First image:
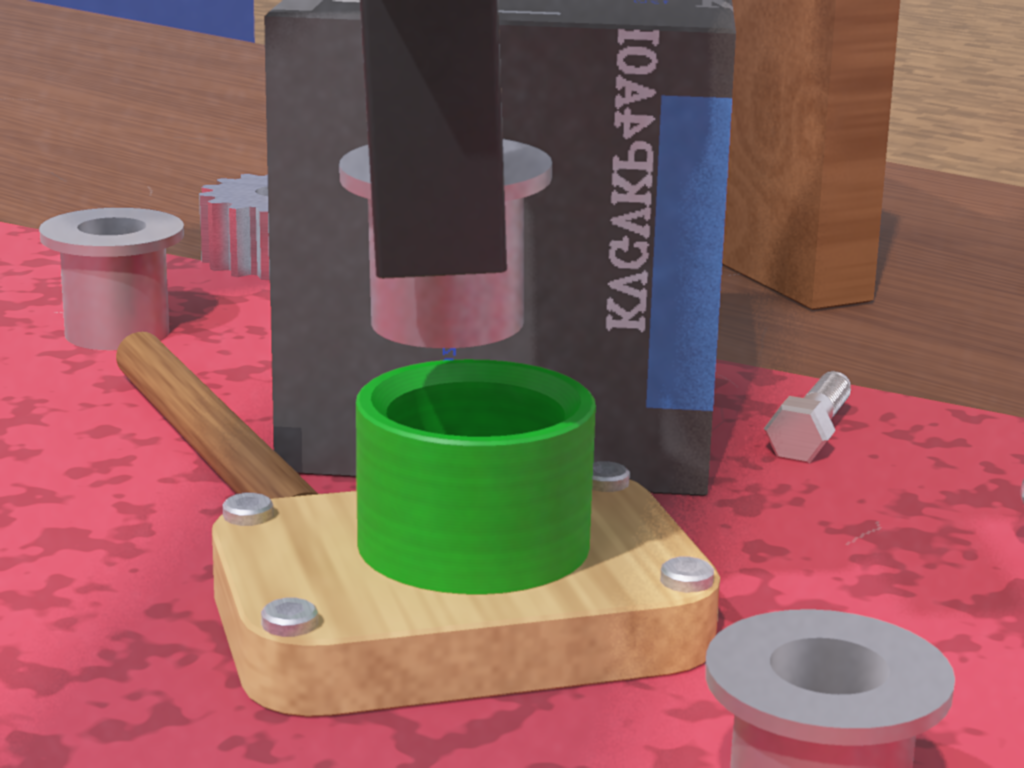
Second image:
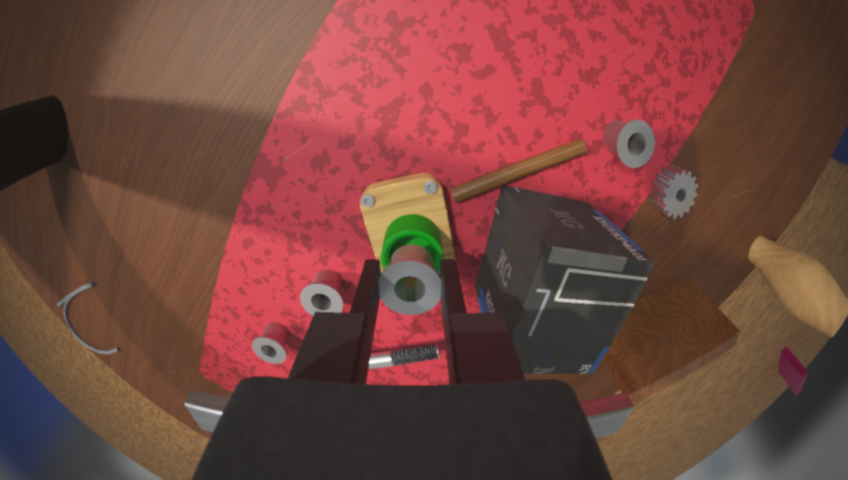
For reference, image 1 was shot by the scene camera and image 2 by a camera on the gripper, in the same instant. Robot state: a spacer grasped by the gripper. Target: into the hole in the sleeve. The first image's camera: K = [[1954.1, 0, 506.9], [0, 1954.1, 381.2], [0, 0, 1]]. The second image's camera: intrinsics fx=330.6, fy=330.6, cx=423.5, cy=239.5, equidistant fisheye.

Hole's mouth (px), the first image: (476, 398)
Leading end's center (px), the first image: (447, 321)
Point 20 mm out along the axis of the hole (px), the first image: (478, 250)
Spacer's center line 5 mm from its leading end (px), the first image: (447, 284)
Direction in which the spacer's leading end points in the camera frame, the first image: [0.00, 0.93, 0.37]
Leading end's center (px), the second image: (411, 263)
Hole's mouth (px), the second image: (412, 259)
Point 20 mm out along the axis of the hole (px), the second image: (411, 282)
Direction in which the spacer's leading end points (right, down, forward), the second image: [0.01, -0.43, 0.90]
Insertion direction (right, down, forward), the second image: [-0.01, -0.45, 0.89]
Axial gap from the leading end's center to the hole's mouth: 0.0105 m
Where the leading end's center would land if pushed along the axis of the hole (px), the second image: (412, 252)
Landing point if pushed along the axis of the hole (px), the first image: (446, 397)

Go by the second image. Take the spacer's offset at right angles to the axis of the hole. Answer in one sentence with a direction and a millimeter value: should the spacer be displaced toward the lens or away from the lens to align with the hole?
It should be displaced 3.8 mm away from the lens.

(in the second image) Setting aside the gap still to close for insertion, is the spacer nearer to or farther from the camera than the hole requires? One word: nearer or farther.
nearer

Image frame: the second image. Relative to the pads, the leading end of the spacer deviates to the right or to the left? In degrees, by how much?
1 degree right

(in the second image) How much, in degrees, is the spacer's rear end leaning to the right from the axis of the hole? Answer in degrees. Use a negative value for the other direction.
-1
